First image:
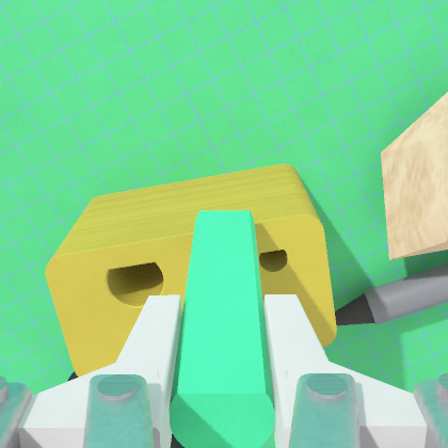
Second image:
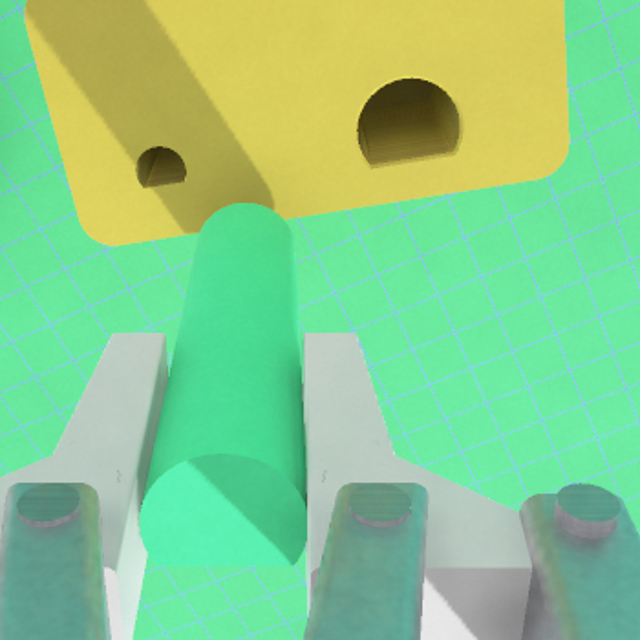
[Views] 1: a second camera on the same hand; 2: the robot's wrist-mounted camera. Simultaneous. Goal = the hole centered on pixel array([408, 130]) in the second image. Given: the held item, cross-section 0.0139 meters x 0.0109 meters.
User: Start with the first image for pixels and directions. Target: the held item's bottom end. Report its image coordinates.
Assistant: (224, 226)
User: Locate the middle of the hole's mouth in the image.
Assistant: (135, 281)
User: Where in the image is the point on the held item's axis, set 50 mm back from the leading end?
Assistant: (222, 346)
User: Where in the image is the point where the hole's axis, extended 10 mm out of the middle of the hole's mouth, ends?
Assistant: (129, 299)
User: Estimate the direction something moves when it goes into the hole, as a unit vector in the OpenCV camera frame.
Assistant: [0.00, -0.34, 0.94]
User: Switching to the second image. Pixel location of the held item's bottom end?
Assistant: (246, 250)
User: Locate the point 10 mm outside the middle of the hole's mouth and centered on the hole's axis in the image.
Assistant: (416, 152)
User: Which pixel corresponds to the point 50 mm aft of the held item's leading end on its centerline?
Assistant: (232, 425)
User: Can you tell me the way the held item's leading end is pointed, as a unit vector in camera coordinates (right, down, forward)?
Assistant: [-0.01, -0.43, 0.90]
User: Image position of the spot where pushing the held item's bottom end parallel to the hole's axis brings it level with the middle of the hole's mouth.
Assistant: (247, 239)
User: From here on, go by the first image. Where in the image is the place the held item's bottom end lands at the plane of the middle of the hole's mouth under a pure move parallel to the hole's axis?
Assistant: (224, 220)
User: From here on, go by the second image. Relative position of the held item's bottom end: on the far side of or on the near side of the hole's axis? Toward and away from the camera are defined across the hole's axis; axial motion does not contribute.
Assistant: Far side
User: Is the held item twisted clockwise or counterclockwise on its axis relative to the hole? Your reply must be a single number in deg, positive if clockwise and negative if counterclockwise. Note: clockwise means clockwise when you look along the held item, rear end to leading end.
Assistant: +10
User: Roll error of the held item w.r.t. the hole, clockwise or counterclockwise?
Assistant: Clockwise
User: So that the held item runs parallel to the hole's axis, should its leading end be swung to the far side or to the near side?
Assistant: Near side
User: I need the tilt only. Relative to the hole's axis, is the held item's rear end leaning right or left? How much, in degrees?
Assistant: Right, 1°
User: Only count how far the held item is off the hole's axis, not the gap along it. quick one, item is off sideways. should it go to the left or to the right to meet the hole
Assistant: to the right
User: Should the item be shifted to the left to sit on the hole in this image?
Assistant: No
